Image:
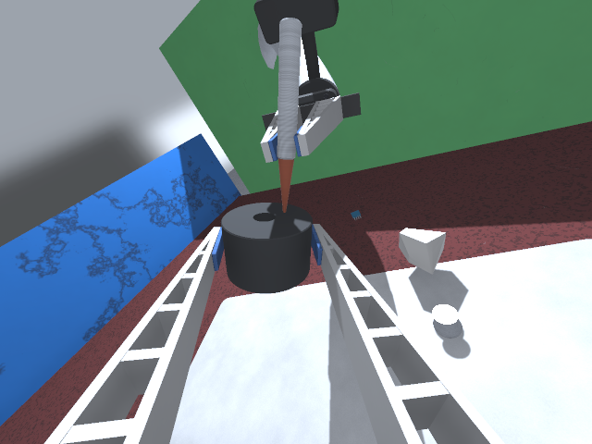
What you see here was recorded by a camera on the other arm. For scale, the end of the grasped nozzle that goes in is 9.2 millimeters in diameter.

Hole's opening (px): (264, 217)
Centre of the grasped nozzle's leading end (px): (284, 212)
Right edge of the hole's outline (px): (275, 216)
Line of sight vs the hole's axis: 67°
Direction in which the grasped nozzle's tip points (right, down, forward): [-0.05, 0.92, 0.38]
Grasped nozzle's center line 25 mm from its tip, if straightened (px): (284, 171)
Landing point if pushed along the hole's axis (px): (284, 213)
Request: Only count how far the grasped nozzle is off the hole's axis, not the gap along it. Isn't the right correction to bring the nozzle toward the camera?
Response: Yes
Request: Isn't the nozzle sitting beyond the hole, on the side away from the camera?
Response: Yes
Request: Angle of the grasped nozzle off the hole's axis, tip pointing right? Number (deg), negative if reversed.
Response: -2
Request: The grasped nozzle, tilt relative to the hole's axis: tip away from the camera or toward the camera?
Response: Toward
